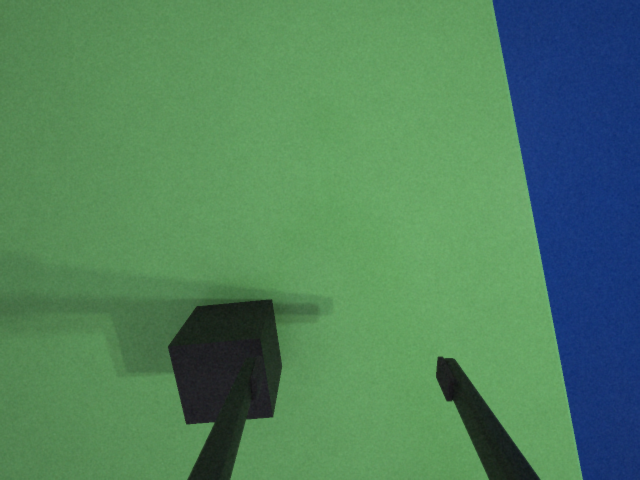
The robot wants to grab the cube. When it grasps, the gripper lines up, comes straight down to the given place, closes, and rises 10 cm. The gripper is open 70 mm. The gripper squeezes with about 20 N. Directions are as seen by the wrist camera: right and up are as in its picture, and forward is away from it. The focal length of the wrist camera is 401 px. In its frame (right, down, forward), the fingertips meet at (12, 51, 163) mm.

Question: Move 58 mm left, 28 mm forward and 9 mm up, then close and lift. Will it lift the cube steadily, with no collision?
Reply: Yes

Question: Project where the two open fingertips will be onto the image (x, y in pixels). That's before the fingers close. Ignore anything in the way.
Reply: (150, 329) and (297, 329)
